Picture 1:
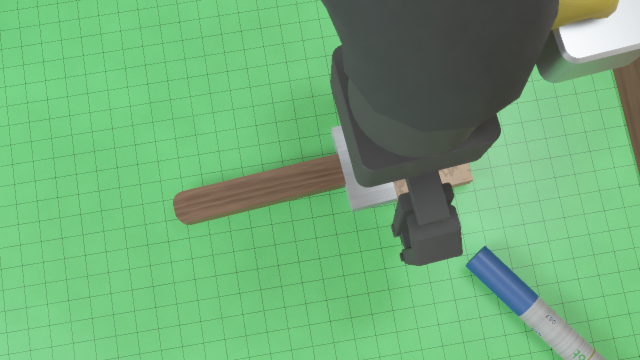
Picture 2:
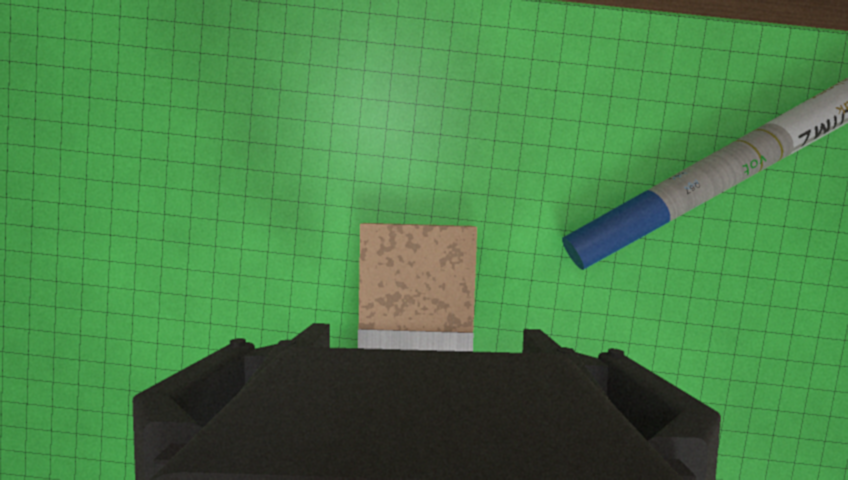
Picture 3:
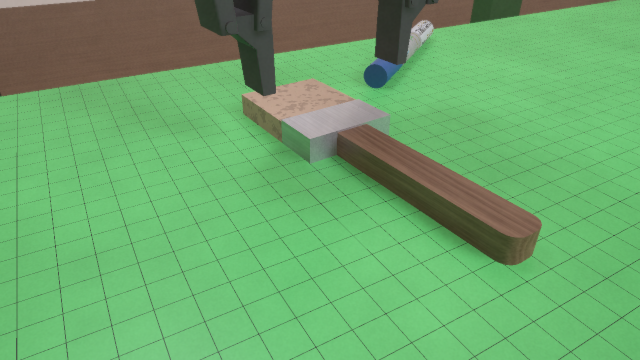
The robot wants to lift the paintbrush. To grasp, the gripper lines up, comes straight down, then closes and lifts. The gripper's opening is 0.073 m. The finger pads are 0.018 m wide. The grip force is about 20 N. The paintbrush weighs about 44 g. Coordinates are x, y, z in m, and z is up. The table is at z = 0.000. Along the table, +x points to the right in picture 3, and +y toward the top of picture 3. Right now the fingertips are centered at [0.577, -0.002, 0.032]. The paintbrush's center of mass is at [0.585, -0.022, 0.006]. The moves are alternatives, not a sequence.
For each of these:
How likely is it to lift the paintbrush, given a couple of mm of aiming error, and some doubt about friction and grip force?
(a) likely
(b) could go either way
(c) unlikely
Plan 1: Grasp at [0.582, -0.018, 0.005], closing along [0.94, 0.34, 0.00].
a
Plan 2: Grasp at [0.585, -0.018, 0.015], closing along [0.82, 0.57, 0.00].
c
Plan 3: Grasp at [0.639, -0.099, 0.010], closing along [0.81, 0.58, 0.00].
b
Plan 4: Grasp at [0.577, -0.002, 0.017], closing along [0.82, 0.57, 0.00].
c
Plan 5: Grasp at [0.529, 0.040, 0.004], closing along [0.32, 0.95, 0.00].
c
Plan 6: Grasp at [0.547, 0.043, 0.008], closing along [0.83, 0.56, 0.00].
c
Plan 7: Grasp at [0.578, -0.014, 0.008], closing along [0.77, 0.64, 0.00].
a
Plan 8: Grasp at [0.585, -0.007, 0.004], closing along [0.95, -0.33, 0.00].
c
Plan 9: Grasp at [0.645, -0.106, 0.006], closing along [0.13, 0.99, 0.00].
c
